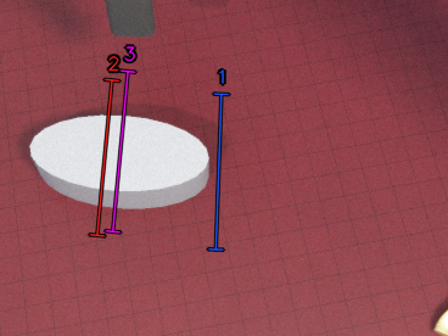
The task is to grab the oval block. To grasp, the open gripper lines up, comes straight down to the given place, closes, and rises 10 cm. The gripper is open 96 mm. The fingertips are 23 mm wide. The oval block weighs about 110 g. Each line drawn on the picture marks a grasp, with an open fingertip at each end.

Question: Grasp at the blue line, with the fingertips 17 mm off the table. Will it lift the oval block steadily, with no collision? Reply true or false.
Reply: false
